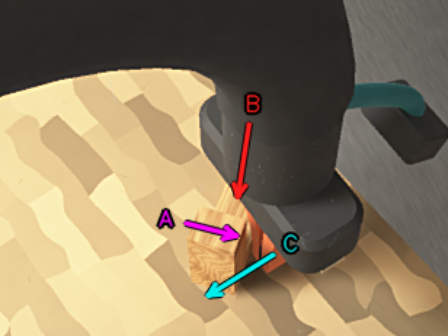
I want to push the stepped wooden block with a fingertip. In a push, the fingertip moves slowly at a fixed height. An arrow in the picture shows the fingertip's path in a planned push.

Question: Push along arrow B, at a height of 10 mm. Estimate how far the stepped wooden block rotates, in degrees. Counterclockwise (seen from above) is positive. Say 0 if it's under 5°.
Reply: 0
